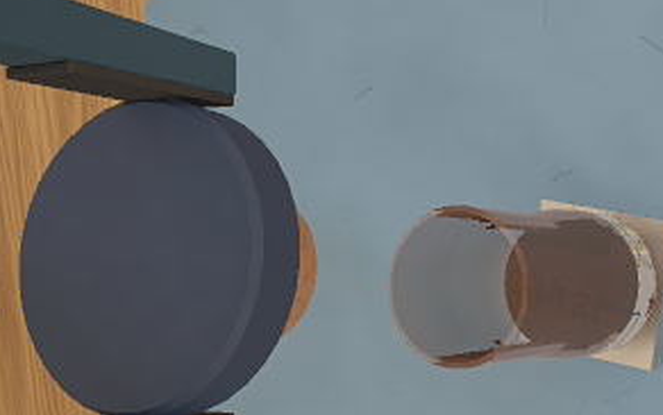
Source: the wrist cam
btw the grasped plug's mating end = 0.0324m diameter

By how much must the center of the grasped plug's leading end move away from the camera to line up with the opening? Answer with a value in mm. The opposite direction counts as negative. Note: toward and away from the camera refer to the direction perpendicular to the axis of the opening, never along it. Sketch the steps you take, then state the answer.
Leading end at (254, 269), opening at (455, 287)
Gap along the axis ≈ 61.3 mm
Pushed straight in, it lands at (457, 270)
Its miss has a component of 2.4 px closer to the camera
Scale that way ≈ 3.95 px/mm
Offset = 2.4 / 3.95 = 0.6 mm
Final answer: 0.6
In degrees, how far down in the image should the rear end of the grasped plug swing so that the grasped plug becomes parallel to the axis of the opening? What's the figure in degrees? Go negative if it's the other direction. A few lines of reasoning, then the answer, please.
Leading end at (254, 269)
20 mm back along its center line: (153, 258)
If it were straight, that would be at (153, 269)
The difference has a component of 11.0 px up in the image
At about 7.0 px/mm, that's 11.0 / 7.0 = 1.6 mm
Its rear end leans asin(1.6 / 20) = 5° that way, so its leading end points down in the image
Final answer: 5
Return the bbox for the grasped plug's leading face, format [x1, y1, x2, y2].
[196, 194, 316, 345]
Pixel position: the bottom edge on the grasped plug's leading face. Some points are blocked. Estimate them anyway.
(251, 346)
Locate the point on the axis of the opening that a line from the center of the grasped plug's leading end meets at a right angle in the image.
(251, 292)
